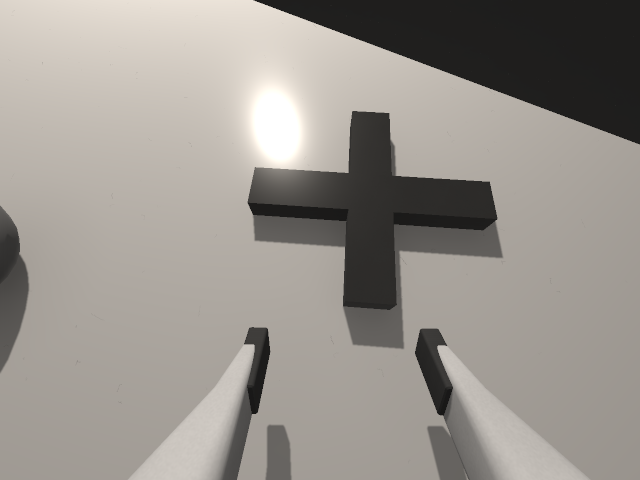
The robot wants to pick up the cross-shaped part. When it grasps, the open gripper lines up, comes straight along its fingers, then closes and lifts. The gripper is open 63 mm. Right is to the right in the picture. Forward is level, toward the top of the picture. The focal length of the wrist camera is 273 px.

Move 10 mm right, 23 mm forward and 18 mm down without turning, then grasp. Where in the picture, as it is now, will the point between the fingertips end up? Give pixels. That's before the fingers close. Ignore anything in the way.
[358, 295]

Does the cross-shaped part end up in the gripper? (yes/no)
yes

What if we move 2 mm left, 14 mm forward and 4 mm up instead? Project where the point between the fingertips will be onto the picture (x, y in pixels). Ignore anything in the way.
[338, 306]

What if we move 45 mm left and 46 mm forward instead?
[249, 241]

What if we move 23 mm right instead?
[396, 340]

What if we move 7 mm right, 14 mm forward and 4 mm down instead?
[355, 309]

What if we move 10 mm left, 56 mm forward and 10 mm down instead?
[320, 231]
